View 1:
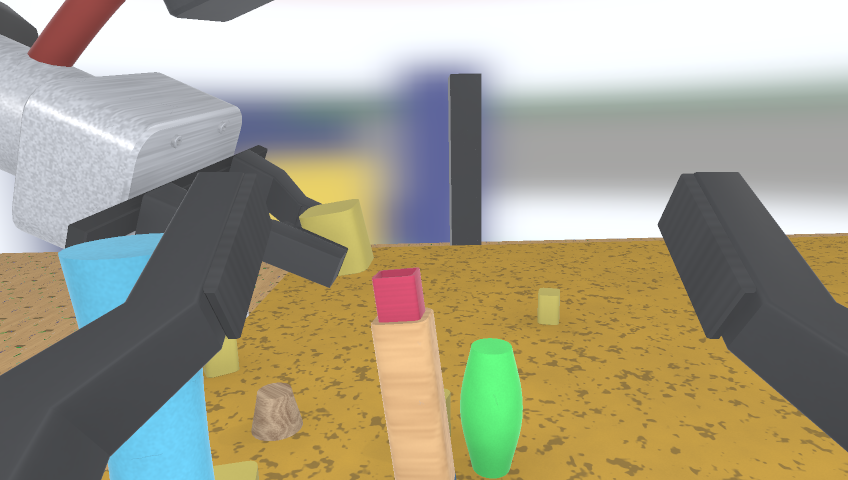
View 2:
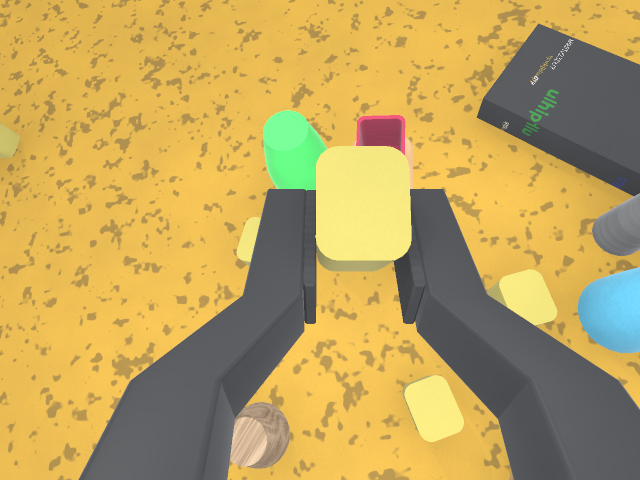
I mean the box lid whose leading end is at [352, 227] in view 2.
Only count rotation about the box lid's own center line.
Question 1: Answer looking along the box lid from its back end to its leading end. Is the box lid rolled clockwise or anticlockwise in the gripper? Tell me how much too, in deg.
0°
